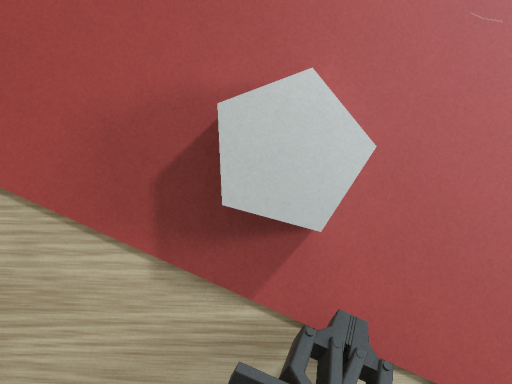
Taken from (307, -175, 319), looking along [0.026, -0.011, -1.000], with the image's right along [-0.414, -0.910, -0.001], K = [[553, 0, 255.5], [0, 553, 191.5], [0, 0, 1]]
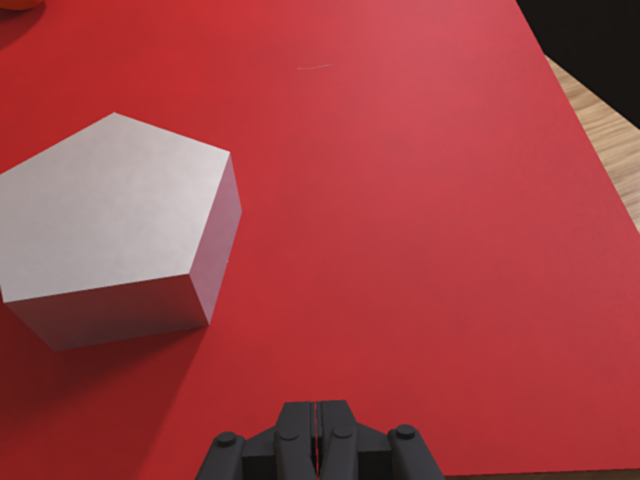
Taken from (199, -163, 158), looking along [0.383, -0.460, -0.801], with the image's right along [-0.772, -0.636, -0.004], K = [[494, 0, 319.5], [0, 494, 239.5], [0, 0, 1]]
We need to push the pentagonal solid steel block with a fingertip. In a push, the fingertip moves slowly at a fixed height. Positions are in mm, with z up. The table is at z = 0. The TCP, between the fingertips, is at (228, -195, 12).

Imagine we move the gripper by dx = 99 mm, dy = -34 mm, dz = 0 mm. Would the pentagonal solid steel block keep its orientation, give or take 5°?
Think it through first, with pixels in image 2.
The push goes from (316, 423) to (179, 194).
In image 2, it goes mostly up.
The center of mass is at (122, 227). Projected to the push's height, it's at (126, 235).
The push's line passes right of the center of mass.
Pushing up, right of the center of mass, turns it counterclockwise.
Answer: No.

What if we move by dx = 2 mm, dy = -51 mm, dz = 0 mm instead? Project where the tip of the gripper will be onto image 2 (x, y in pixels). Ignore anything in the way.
(408, 301)
